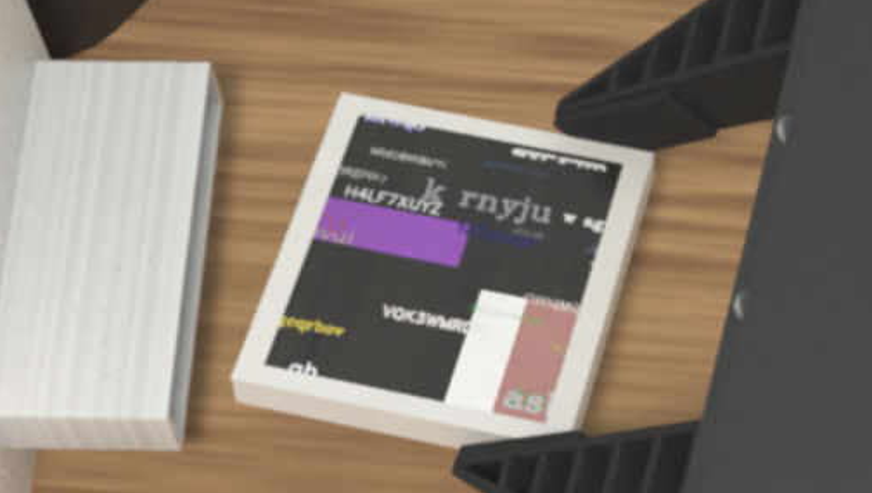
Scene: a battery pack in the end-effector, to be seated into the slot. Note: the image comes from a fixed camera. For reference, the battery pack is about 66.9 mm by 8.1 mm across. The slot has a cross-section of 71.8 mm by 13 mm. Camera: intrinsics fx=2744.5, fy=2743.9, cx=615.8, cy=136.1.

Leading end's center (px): (289, 242)
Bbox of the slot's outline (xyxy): [168, 70, 221, 441]
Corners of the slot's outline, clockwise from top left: (210, 70), (221, 104), (181, 441), (168, 413)
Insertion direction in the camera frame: [-1.00, -0.01, 0.05]
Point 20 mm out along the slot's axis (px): (301, 253)
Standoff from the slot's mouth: 18.4 mm
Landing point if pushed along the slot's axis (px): (192, 240)
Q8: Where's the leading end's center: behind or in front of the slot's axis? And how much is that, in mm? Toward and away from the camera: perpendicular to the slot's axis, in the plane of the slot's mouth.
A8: In front, 3.5 mm
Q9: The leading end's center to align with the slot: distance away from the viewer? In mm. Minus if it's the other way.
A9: 3.5
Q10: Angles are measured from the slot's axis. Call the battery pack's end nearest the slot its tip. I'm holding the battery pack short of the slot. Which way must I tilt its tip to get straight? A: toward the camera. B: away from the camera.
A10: A
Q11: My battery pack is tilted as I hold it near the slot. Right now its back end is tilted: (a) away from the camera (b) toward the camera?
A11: b
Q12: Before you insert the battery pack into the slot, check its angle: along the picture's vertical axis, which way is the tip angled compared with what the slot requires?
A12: Up
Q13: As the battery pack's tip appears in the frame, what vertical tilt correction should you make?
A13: Tip tilted down
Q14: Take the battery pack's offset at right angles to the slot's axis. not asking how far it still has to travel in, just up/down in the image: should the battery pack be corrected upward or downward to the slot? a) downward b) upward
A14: a
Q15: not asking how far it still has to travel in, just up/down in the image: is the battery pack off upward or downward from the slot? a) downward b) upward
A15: b
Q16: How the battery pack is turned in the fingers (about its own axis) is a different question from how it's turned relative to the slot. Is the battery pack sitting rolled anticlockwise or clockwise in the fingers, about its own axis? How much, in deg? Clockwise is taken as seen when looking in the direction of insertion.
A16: Clockwise, 8°
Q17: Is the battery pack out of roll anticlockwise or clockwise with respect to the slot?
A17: Clockwise
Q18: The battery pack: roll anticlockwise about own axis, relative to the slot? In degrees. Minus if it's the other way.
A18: -8
